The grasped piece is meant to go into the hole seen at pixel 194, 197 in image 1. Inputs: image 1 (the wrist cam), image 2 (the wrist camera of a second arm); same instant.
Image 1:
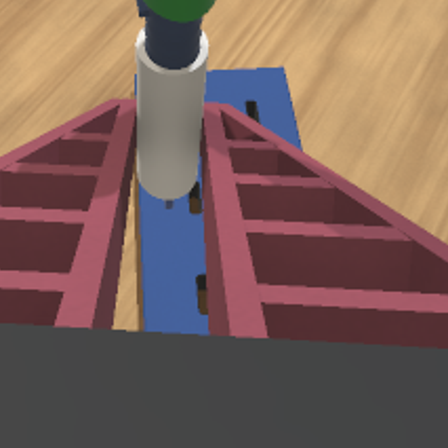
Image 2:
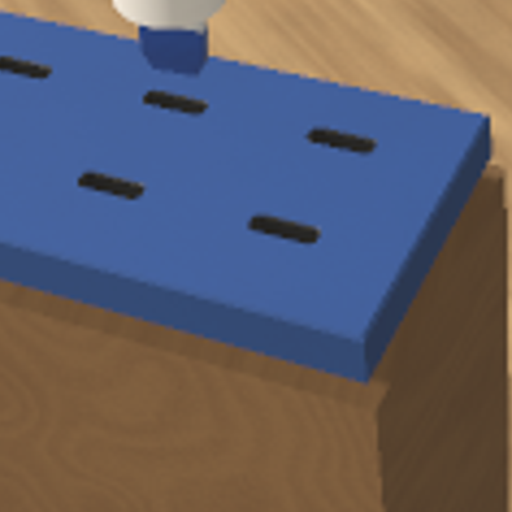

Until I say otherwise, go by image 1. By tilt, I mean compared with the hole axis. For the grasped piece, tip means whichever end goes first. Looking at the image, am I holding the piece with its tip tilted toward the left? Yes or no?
Yes
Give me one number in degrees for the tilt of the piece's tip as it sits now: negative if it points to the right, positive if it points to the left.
+2°
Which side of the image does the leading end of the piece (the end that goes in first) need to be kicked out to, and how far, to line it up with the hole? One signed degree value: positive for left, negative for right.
-2°
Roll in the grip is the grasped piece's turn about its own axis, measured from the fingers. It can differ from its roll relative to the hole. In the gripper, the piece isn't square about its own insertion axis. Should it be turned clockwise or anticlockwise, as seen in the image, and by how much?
clockwise, 12°
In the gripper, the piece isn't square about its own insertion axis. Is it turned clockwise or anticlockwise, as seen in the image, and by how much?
anticlockwise, 12°
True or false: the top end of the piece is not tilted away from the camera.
True
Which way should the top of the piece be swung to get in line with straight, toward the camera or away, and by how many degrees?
Away from the camera, 3°
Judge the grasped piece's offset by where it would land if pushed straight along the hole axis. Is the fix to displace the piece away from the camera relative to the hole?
Yes
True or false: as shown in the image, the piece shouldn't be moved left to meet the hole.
True
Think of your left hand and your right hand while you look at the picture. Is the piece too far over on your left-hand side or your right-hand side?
It's too far over on the left-hand side.
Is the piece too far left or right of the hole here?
left
